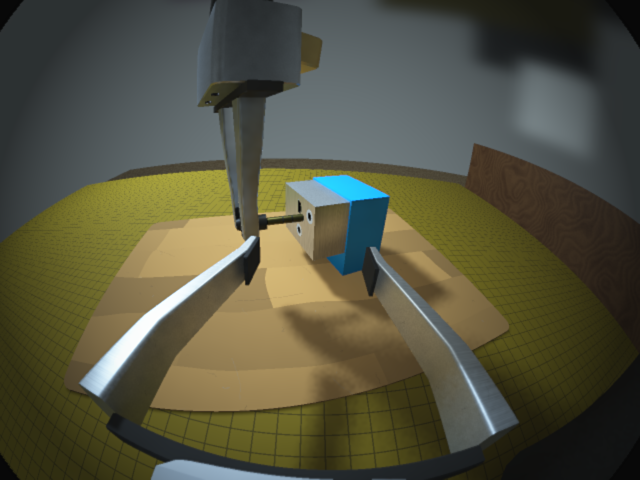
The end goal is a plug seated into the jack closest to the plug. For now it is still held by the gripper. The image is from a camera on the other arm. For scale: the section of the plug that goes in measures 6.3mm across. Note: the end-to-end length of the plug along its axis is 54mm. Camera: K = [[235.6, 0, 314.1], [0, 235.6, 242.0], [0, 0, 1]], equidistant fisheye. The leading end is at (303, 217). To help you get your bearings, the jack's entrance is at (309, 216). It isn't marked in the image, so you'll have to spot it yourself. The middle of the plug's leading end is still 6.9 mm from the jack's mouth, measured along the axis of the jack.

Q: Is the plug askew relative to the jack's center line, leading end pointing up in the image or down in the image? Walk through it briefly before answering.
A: Leading end at (303, 217)
50 mm back along its center line: (241, 224)
If it were straight, that would be at (242, 228)
The difference has a component of 3.7 px up in the image
At about 1.3 px/mm, that's 3.7 / 1.3 = 2.8 mm
Its back end leans asin(2.8 / 50) = 3° that way, so its leading end points down in the image
Final answer: down

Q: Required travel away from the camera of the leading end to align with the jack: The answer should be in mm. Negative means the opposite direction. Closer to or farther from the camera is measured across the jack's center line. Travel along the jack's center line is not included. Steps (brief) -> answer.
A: Leading end at (303, 217), jack at (309, 216)
Gap along the axis ≈ 6.9 mm
Pushed straight in, it lands at (311, 216)
Its miss has a component of 1.6 px towards the camera
Scale that way ≈ 0.47 px/mm
Offset = 1.6 / 0.47 = 3.4 mm
Final answer: +3.4

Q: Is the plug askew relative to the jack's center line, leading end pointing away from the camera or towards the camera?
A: towards
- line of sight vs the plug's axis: 77°
